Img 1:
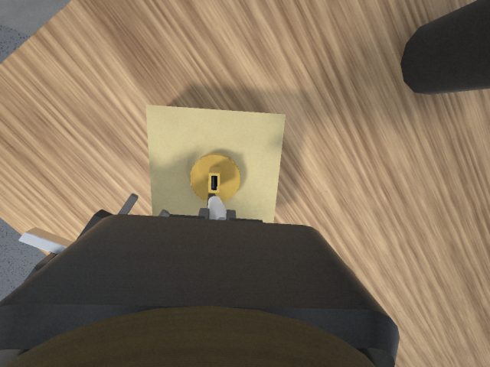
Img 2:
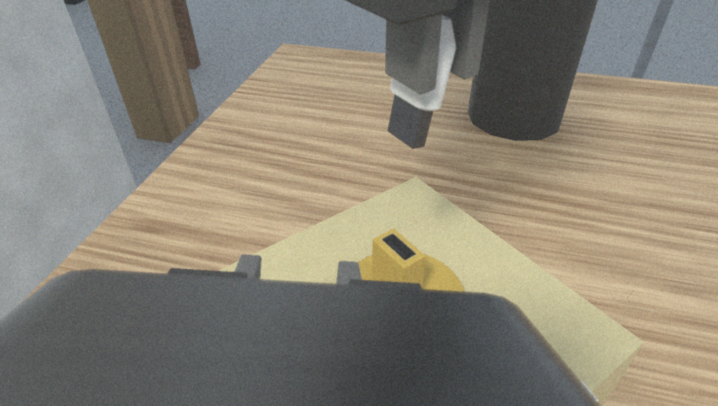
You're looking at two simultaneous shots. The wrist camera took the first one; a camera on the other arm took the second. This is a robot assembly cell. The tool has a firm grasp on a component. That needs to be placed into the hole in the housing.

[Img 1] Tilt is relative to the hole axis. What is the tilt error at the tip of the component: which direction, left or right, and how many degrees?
Left, 12°

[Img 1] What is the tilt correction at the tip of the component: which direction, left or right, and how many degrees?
Right, 12°

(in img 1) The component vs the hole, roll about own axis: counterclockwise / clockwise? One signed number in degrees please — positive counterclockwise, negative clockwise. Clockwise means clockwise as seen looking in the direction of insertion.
-3

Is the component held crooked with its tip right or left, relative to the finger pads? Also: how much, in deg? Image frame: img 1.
Left, 12°
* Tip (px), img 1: (210, 202)
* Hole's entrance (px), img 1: (214, 182)
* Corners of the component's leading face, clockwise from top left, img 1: (207, 193), (215, 193), (213, 211), (206, 211)
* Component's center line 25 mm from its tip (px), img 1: (217, 219)
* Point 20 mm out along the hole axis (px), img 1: (212, 190)
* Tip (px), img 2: (405, 139)
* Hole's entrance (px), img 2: (398, 246)
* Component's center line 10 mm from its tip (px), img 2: (412, 106)
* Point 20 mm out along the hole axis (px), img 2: (401, 201)
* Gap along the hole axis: 43.1 mm
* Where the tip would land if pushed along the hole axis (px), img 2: (398, 246)
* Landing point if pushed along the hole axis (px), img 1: (214, 182)
